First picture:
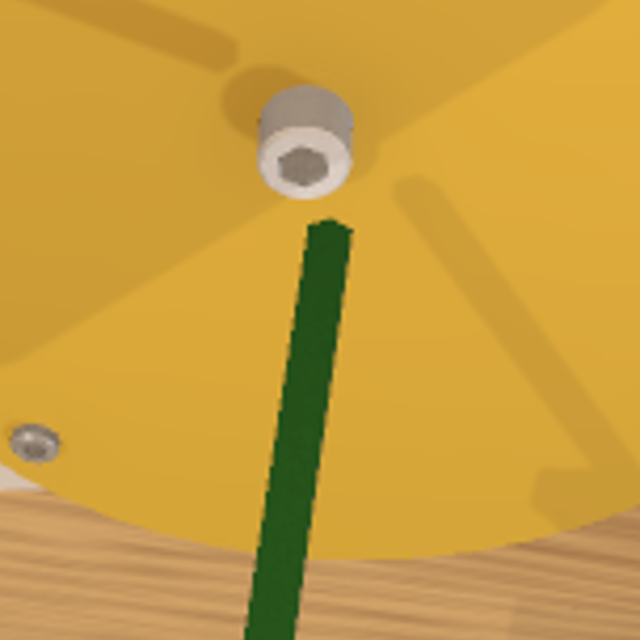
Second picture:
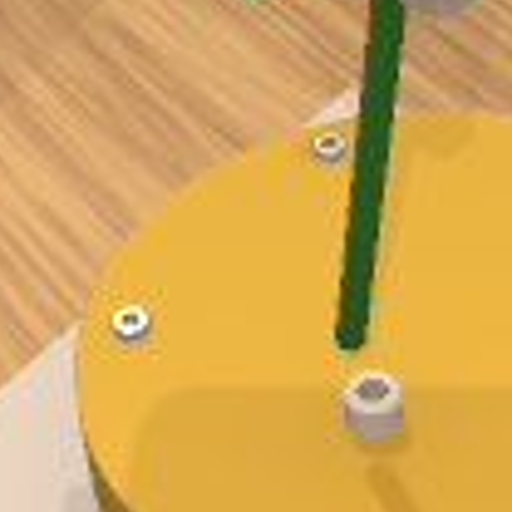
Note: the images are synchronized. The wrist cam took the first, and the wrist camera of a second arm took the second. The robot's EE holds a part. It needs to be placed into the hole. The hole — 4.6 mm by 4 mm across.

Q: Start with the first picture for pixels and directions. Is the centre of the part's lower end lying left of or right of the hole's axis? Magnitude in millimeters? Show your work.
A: Tip at (330, 233), hole at (303, 167)
Gap along the axis ≈ 8.3 mm
Pushed straight in, it lands at (334, 156)
Its miss has a component of 30.1 px right
Scale that way ≈ 12.06 px/mm
Offset = 30.1 / 12.06 = 2.5 mm
Answer: right, 2.5 mm

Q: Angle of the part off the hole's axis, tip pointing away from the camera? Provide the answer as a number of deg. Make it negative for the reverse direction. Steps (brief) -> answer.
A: If it were straight, the part would be seen about 46° from end-on
It's seen about 51° from end-on
Its rear end leans 51 - 46 = 5° away from the camera, so its tip points toward the camera
Answer: -5

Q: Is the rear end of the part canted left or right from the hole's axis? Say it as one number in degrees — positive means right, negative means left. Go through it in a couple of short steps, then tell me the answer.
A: Tip at (330, 233)
30 mm back along its center line: (279, 569)
If it were straight, that would be at (312, 554)
The difference has a component of 31.5 px left
At about 13.83 px/mm, that's 31.5 / 13.83 = 2.3 mm
Its rear end leans asin(2.3 / 30) = 4° that way, so its tip points right
Answer: -4

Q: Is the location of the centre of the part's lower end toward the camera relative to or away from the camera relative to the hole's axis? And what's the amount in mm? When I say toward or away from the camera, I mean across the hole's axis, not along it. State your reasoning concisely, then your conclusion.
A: The first picture: tip at (330, 233), hole at (303, 167)
The second picture: tip at (349, 342), hole at (372, 390)
Let g be the gap along the axis, d the offset away from the first picture's camera, and s the offset to the right in the first picture
s ≈ 2.5 mm
In the first picture it looks 4.8 mm out along the axis: 0.7 g + 0.72 d - 0.01 s = 4.8
In the second picture it looks -2.7 mm across the axis (right is positive): 0.7 d - 0.72 s = -2.7
Solving: g = 8.2 mm, d = -1.3 mm
Answer: toward, 1.3 mm
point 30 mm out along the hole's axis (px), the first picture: (283, 466)
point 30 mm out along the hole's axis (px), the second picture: (366, 218)
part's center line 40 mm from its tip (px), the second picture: (378, 92)
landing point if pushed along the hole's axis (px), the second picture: (351, 386)

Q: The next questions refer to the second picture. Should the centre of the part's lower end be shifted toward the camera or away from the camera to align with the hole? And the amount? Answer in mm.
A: toward, 0.8 mm
